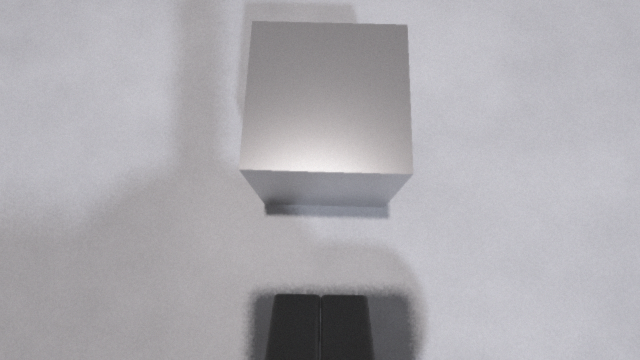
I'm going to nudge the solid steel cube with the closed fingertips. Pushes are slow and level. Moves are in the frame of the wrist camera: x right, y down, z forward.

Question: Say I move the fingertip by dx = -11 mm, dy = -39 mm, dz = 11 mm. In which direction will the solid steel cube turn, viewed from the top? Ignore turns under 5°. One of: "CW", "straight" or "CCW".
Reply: CW
